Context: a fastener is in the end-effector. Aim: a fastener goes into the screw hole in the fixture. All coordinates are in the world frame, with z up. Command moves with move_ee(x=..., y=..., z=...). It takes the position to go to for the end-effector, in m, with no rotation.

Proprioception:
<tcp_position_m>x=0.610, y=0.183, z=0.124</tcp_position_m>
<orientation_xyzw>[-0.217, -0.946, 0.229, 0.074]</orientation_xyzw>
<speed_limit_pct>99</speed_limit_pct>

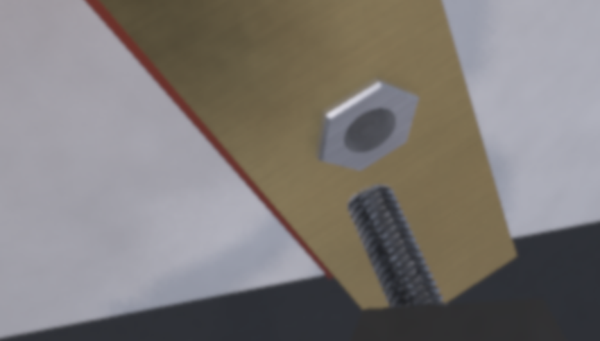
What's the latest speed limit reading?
99%
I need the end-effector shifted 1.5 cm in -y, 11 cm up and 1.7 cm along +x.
move_ee(x=0.627, y=0.168, z=0.234)
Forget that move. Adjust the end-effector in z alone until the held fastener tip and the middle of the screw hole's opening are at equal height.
move_ee(x=0.610, y=0.183, z=0.115)
